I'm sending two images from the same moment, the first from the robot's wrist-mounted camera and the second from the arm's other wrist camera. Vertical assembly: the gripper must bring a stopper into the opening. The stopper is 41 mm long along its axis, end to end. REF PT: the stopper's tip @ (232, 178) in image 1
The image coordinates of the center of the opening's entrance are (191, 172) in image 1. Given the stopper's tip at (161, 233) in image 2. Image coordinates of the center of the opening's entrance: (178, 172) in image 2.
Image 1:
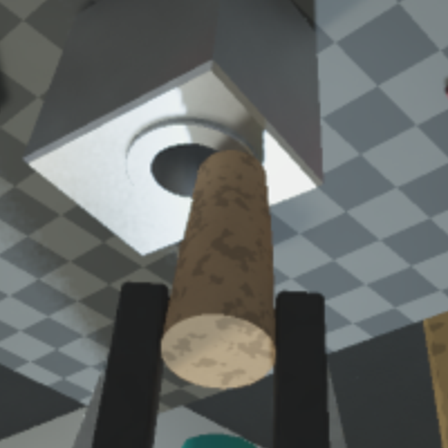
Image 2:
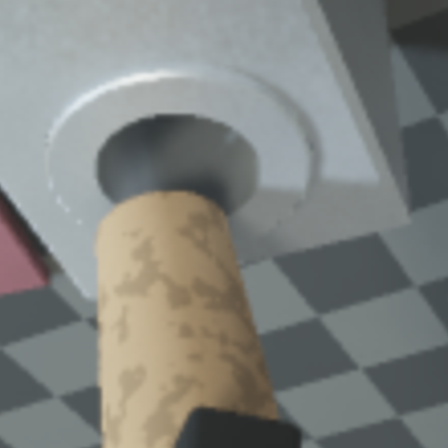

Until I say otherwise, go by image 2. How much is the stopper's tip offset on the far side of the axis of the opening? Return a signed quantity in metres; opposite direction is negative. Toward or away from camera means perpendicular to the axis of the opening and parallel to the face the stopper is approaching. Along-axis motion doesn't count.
0.008

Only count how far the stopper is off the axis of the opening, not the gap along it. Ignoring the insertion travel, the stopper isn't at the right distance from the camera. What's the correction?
Bring it closer to the camera.

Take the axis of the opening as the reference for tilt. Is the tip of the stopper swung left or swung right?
It's swung left.
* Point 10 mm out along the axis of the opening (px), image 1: (186, 211)
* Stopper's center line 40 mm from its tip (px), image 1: (218, 348)
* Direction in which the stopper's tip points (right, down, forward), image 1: [0.06, -0.56, 0.83]
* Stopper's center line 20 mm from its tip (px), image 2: (187, 400)
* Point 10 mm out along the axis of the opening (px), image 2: (175, 249)
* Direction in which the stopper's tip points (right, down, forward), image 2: [-0.14, -0.75, 0.65]
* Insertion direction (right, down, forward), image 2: [0.01, -0.73, 0.68]
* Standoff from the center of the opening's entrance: 0.001 m
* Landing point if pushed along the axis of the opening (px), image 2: (162, 224)
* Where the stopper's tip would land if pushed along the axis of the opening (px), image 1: (233, 173)

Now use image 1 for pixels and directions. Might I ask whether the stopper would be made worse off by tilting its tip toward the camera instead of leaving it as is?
No

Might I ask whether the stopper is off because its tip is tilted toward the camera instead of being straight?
No
